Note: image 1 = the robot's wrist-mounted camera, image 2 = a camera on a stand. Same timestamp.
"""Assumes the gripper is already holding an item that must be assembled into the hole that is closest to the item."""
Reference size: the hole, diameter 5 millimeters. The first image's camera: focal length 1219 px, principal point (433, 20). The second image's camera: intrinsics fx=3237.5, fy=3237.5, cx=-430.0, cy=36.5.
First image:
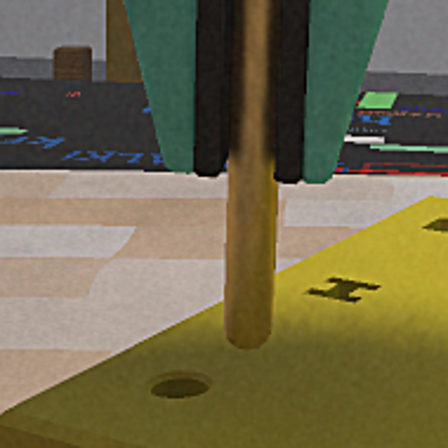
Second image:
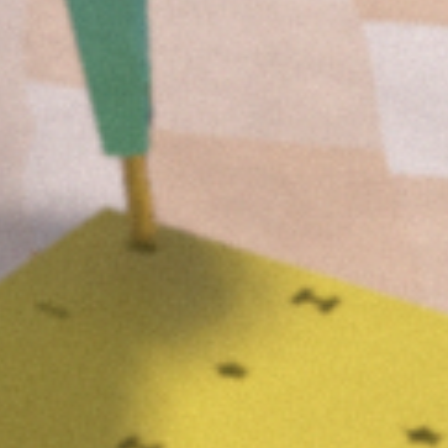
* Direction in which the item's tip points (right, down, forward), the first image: [-0.08, 0.94, 0.32]
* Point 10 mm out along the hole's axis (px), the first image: (180, 275)
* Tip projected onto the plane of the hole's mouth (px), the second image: (142, 261)
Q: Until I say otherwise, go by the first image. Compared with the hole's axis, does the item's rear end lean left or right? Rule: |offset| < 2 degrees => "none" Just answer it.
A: none
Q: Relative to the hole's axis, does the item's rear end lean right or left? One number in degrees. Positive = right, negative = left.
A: 0.6
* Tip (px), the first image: (247, 345)
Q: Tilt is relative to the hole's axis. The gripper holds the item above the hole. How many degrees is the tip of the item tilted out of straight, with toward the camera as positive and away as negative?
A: -12.9°
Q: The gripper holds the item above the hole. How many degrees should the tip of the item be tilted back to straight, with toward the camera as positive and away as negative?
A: +12.9°
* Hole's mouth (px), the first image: (179, 384)
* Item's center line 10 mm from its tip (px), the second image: (137, 184)
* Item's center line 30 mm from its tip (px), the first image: (258, 29)
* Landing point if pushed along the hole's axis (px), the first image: (246, 384)
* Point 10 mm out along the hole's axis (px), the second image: (148, 188)
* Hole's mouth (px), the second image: (141, 244)
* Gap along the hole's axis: 3.7 mm
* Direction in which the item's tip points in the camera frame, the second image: [0.19, 0.90, 0.38]
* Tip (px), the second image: (144, 240)
